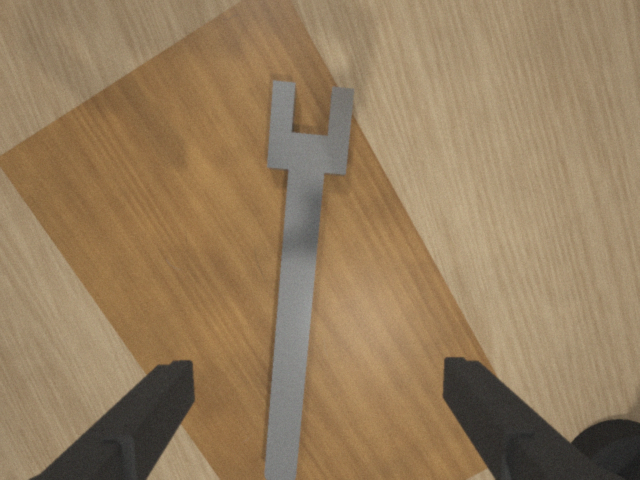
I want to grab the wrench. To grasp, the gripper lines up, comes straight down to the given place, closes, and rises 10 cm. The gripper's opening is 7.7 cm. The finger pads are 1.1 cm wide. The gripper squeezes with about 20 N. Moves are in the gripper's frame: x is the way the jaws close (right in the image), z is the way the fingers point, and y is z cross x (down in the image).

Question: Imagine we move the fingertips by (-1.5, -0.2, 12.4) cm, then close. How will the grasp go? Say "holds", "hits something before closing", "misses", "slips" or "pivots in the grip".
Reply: misses
